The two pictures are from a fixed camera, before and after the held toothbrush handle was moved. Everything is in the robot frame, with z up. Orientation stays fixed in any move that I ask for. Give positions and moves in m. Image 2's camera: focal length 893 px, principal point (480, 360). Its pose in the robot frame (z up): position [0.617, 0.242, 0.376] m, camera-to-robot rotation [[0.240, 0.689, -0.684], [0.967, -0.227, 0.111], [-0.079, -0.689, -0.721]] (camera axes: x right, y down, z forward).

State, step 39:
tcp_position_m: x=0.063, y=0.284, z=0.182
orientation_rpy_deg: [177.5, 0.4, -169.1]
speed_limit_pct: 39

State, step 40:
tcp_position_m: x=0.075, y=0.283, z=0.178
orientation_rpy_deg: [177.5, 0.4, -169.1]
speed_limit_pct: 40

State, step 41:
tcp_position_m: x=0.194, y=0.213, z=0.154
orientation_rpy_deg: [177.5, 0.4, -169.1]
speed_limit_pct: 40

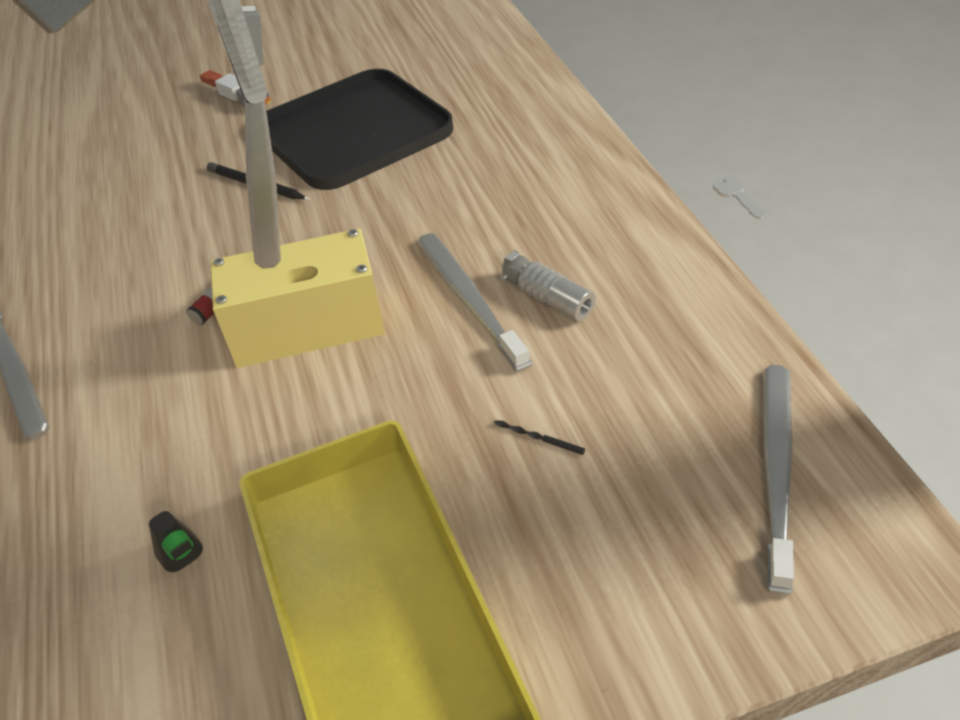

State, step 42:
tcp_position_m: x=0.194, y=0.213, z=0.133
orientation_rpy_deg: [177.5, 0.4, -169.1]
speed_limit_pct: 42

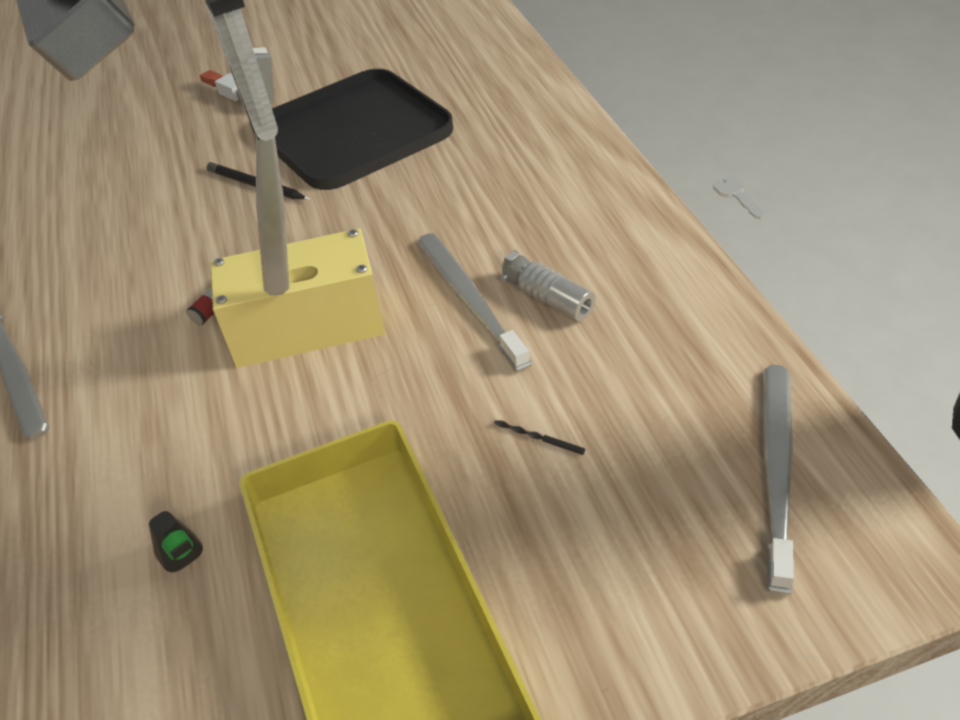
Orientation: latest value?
[177.5, 0.4, -169.1]
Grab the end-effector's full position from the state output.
x=0.194, y=0.213, z=0.133
